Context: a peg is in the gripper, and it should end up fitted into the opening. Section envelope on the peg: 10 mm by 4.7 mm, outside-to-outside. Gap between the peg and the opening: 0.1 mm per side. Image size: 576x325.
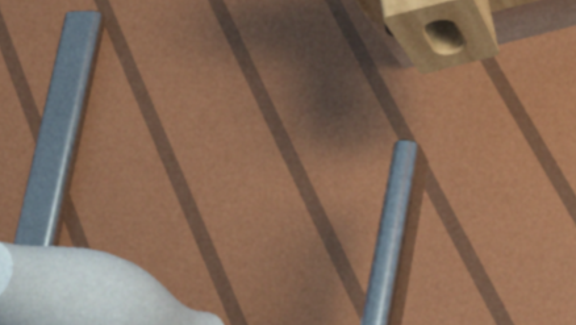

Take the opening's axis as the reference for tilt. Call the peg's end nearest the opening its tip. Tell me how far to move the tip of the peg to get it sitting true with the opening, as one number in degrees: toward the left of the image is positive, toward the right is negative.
17.2°
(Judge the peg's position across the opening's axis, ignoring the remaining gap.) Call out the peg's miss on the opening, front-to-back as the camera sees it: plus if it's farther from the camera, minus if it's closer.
+11 mm
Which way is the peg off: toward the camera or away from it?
Away from the camera, 11 mm.
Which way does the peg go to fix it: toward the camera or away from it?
Toward the camera, 11 mm.
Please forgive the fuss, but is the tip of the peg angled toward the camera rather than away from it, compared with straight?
No
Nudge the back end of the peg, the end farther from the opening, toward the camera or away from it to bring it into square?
Away from it
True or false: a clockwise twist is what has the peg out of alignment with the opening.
True
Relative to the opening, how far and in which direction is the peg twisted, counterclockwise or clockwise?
It's twisted 5.0° clockwise.
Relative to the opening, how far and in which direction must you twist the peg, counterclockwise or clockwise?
Twist it 5.0° counterclockwise.
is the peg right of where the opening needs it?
no
